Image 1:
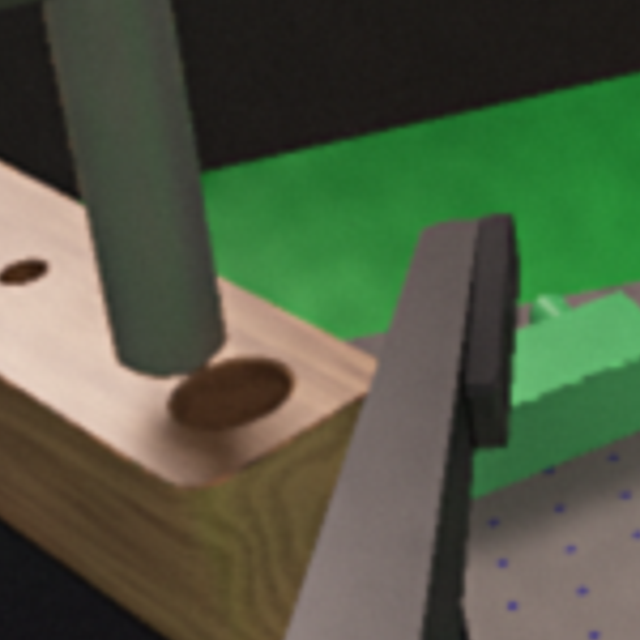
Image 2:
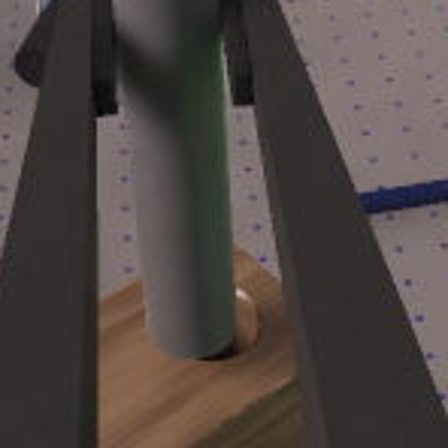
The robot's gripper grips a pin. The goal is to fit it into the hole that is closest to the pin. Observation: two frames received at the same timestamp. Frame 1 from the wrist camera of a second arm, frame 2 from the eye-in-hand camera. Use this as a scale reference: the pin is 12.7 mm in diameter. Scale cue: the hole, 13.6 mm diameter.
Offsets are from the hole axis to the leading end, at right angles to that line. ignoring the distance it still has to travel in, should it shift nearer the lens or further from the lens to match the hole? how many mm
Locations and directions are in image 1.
nearer the lens, 3.5 mm

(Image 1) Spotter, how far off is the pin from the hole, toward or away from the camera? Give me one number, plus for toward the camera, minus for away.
-3.5 mm

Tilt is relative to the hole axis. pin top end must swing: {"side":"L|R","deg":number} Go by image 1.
{"side":"L","deg":3}

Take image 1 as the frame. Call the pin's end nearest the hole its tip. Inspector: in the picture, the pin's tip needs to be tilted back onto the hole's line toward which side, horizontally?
Right

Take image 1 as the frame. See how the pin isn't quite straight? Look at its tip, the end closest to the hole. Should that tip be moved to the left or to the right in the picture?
Right

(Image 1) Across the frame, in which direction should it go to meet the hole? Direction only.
right

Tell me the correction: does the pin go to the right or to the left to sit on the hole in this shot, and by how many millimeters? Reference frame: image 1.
To the right, 5.3 millimeters
